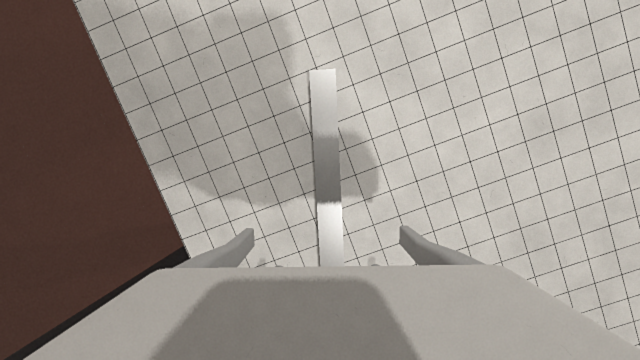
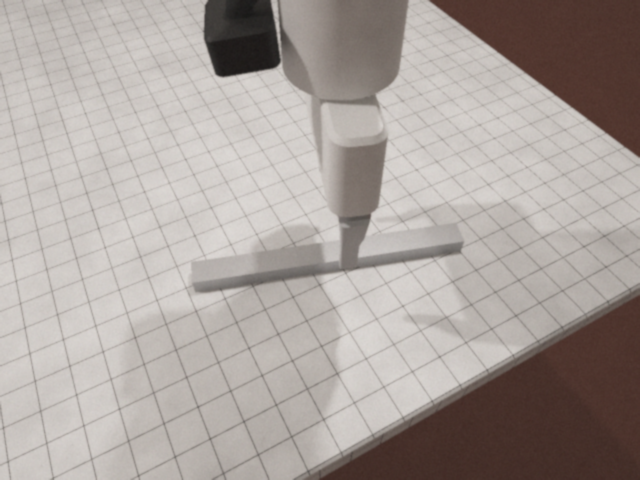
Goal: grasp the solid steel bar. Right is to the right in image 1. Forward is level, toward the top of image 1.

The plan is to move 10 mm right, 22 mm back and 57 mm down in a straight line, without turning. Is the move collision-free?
Yes.
